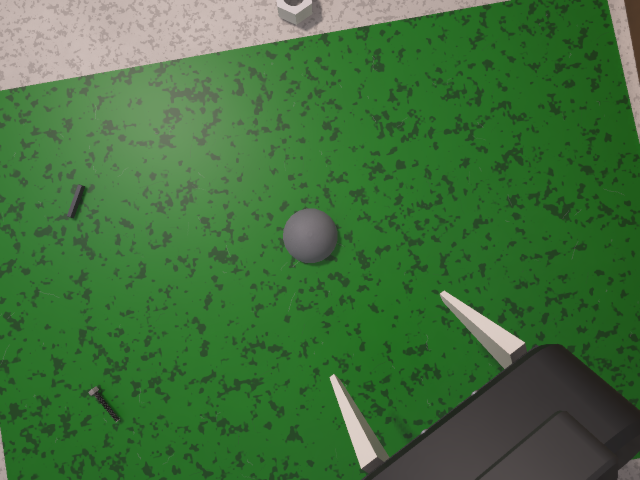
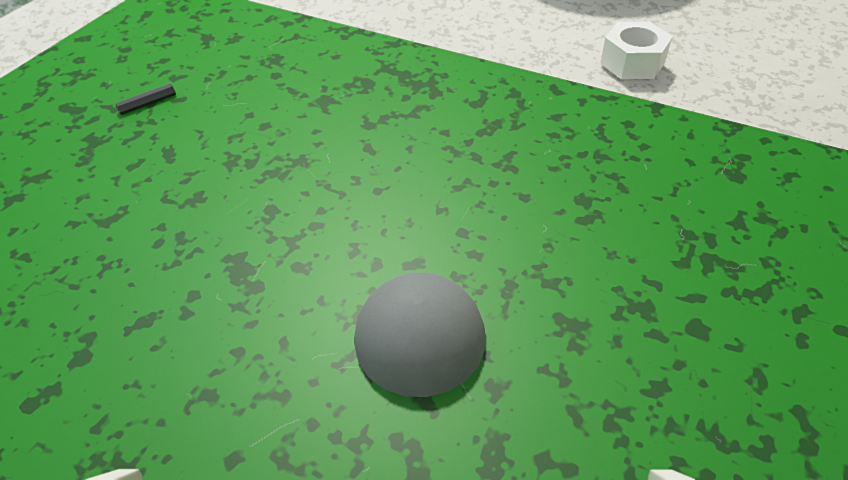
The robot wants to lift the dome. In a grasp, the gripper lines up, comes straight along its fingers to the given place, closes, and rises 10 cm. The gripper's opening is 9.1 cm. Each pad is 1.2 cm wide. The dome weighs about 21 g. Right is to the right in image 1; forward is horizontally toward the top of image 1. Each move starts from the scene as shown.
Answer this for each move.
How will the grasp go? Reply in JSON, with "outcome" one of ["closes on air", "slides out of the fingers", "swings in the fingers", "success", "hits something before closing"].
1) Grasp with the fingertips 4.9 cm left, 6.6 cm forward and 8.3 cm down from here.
{"outcome": "slides out of the fingers"}
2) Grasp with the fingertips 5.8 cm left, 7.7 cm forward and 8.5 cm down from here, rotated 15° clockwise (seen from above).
{"outcome": "success"}
